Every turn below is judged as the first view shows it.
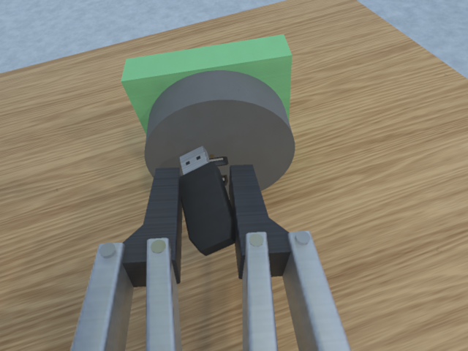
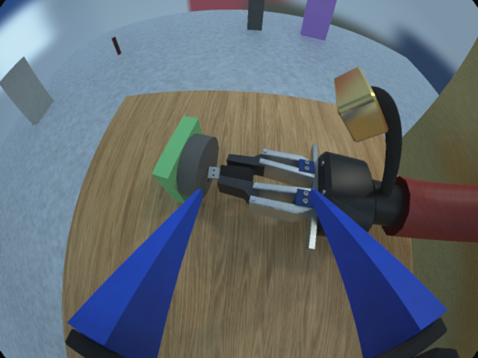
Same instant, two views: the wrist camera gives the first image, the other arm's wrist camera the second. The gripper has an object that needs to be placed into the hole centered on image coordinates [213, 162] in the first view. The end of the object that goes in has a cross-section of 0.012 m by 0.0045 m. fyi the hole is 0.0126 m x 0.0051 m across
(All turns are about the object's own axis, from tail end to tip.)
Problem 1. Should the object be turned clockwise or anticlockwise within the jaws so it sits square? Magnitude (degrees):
clockwise, 24°
